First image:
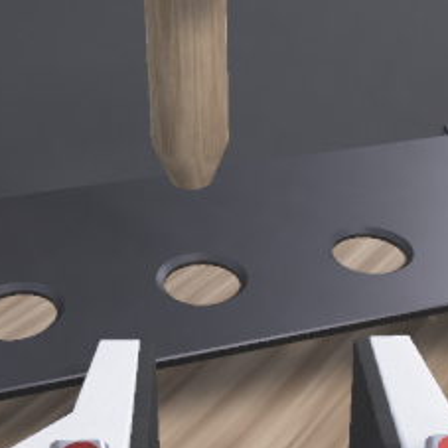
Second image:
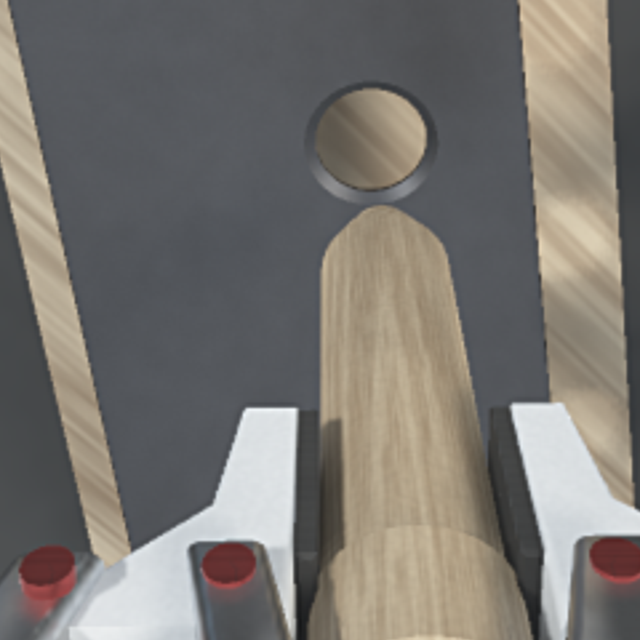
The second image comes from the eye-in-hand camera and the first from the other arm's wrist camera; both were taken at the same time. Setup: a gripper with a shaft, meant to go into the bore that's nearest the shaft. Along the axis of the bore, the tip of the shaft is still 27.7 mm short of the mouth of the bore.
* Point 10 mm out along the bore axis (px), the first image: (201, 242)
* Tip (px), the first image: (191, 179)
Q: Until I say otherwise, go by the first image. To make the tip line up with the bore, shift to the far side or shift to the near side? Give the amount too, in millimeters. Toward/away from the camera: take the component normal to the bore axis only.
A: 1.2 mm to the far side
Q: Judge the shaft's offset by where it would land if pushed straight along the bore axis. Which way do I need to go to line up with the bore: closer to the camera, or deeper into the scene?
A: Deeper into the scene.
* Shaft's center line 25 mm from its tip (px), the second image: (390, 330)
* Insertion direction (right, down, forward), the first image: [0.01, 0.93, 0.36]
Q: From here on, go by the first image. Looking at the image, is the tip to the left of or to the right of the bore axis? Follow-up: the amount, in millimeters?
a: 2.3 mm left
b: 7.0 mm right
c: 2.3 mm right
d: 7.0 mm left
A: a
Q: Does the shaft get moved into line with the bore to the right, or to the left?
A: right
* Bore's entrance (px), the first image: (202, 277)
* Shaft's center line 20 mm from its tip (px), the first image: (188, 100)
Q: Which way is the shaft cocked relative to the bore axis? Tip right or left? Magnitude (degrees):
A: 1° right
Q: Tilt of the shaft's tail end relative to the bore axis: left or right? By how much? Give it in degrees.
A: 1° left
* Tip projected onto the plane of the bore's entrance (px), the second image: (376, 157)
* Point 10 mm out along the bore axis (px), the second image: (372, 168)
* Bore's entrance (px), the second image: (371, 144)
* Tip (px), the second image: (381, 234)
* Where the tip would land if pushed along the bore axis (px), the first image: (192, 280)
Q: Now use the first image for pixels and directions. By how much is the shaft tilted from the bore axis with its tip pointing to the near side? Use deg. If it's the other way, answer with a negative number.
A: -1
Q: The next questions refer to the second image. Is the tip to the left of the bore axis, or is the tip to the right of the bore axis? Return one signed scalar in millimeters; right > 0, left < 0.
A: 0.6
